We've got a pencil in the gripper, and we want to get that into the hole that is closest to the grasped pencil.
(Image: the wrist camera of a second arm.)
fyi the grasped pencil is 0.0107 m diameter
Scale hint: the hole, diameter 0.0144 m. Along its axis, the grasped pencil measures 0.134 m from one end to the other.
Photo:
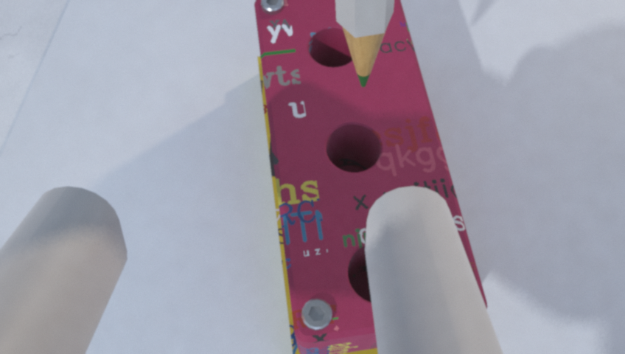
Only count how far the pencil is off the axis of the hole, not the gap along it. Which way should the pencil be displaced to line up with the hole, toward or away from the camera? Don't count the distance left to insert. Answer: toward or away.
toward
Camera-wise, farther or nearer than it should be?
Farther
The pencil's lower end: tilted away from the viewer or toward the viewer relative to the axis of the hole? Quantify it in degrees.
Toward, 1 deg
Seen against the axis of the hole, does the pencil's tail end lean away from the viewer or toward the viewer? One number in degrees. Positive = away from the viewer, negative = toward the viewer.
1
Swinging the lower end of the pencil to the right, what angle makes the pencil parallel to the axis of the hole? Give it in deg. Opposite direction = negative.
-4
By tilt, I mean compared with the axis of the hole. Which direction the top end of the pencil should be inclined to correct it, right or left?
It should be inclined to the right.
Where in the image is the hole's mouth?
(353, 147)
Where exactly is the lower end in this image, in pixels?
(363, 85)
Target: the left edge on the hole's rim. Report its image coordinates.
(326, 143)
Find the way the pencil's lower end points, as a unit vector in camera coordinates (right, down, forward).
[0.07, 0.46, 0.89]
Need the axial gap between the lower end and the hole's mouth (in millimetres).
24.0 mm
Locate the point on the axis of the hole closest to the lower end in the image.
(360, 94)
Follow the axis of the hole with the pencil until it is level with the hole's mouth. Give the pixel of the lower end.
(355, 139)
